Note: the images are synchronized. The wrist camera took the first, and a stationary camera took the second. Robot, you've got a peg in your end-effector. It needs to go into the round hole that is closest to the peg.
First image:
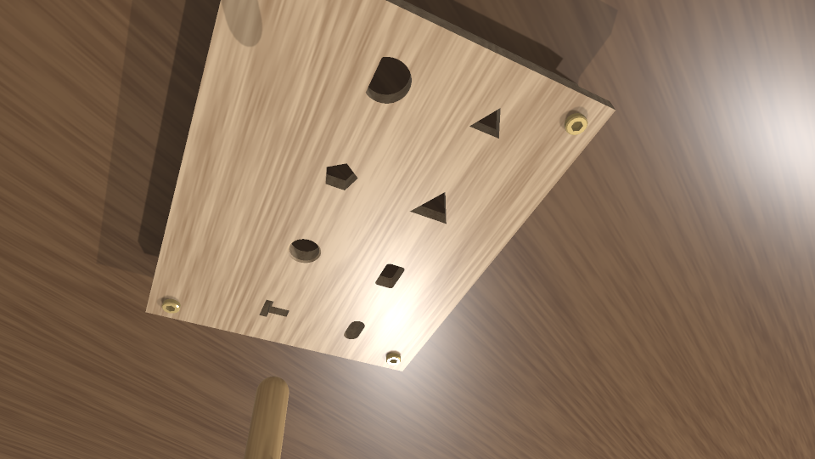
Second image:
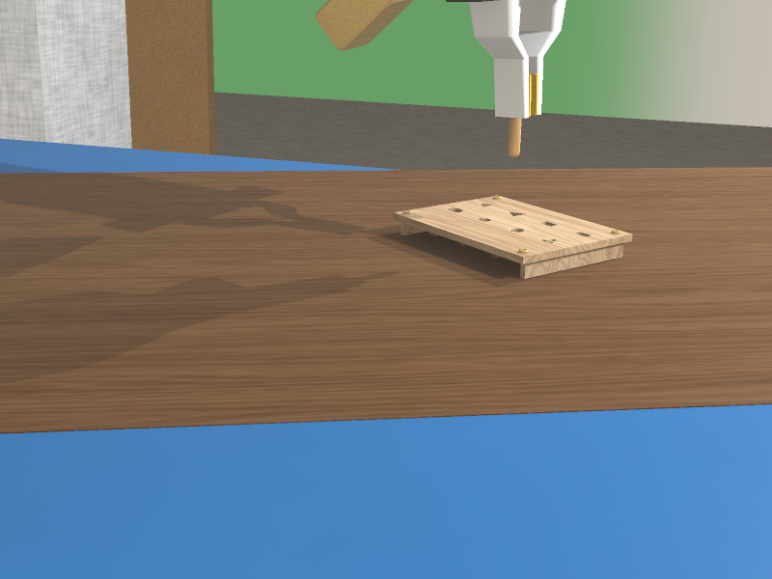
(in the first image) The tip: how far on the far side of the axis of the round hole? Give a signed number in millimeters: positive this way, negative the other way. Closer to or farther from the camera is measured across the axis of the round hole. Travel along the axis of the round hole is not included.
-2.6

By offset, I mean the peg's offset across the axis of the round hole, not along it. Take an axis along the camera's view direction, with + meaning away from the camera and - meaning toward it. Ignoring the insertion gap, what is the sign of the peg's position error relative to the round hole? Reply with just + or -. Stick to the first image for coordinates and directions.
-

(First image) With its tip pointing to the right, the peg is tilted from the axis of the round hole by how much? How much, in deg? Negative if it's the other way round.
0.0

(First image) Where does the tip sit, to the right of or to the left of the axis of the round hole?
left

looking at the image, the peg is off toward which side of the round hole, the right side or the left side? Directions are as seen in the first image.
the left side
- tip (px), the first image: [274, 379]
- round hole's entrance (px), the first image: [304, 251]
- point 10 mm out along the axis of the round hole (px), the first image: [299, 283]
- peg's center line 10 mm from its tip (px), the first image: [266, 432]
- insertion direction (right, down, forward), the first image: [-0.05, -0.67, 0.74]
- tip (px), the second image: [513, 157]
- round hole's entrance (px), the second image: [516, 229]
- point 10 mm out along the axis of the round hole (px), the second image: [517, 209]
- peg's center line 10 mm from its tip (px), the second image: [514, 136]
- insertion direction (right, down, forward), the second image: [-0.02, 0.95, 0.31]
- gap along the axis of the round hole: 35.5 mm
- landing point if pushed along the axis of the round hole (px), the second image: [509, 229]
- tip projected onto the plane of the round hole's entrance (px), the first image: [296, 241]
